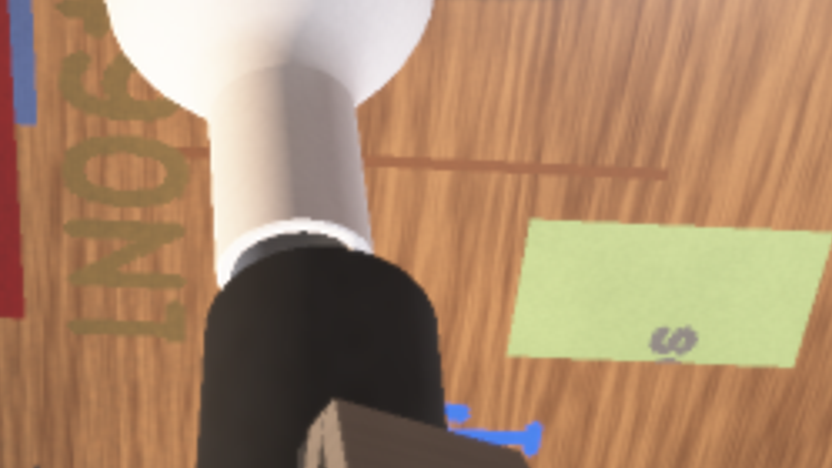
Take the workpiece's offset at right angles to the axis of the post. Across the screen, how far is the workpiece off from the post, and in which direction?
2 mm to the right
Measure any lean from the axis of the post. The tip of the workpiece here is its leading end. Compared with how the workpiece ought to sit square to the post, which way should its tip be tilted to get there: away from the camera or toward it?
Toward it
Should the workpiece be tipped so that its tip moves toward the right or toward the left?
Its tip should move toward the left.
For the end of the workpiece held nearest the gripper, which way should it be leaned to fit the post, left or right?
right
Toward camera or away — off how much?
1 mm toward the camera.
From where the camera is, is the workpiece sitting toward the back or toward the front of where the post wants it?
front
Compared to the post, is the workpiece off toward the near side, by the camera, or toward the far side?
Toward the near side, 1 mm.
